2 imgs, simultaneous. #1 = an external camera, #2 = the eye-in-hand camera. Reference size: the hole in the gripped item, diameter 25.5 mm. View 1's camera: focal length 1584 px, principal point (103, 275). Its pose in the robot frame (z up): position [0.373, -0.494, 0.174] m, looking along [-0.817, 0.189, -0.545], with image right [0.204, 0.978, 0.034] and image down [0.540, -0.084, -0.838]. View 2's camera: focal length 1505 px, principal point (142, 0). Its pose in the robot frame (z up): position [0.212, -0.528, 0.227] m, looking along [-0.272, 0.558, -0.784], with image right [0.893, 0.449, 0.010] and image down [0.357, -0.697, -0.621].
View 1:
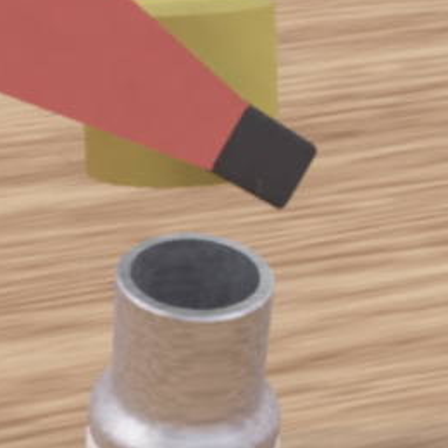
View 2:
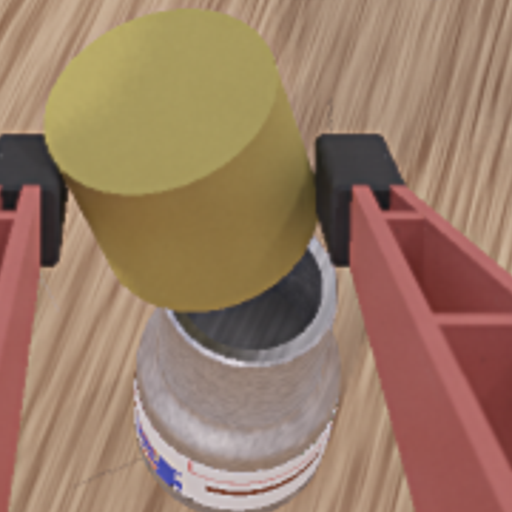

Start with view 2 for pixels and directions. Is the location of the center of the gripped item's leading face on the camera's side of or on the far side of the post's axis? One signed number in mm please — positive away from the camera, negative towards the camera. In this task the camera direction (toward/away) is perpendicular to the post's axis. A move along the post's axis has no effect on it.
0.6
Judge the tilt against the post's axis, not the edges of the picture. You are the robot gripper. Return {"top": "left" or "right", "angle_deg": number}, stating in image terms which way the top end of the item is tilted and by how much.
{"top": "left", "angle_deg": 18}
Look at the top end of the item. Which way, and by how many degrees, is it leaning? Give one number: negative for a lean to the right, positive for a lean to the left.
+18°
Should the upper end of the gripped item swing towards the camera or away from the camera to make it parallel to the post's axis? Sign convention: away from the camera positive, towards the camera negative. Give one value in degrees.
-5
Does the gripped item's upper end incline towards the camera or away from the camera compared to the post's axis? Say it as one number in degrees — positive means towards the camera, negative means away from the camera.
-5
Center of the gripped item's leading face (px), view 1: (182, 168)
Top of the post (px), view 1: (195, 273)
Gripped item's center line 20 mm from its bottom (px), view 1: (177, 30)
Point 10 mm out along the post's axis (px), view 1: (199, 215)
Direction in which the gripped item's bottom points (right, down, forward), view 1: [0.05, 0.97, 0.25]
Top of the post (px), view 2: (250, 282)
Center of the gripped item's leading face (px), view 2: (210, 217)
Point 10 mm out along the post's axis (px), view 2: (255, 245)
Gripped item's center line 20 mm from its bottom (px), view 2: (167, 116)
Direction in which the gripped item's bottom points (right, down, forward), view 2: [0.29, 0.69, 0.66]
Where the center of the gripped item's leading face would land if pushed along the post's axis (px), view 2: (206, 272)
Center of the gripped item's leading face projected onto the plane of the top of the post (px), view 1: (176, 252)
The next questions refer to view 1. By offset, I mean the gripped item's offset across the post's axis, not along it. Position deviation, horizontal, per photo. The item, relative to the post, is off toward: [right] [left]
Left
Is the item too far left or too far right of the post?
left
